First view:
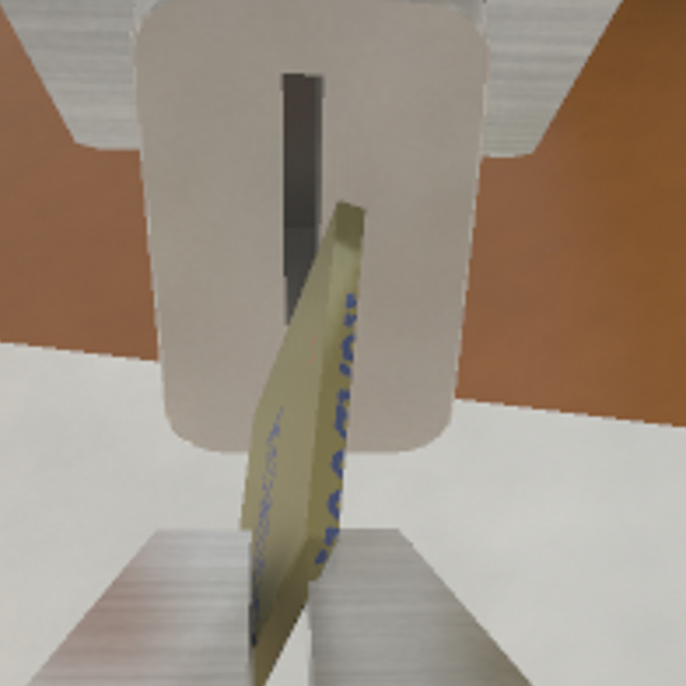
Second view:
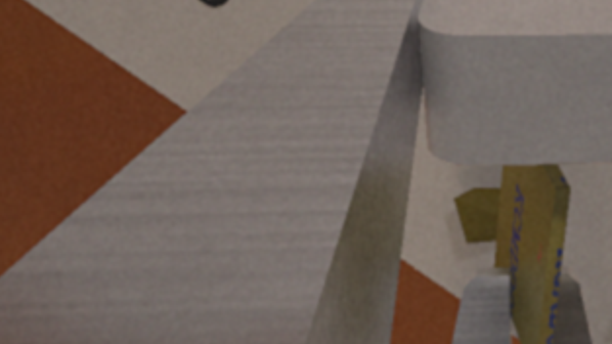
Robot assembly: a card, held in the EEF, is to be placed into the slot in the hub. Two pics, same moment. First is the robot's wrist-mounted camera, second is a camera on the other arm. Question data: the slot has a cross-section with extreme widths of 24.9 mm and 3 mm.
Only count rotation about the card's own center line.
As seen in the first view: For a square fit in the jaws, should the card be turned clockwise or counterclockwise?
Counterclockwise
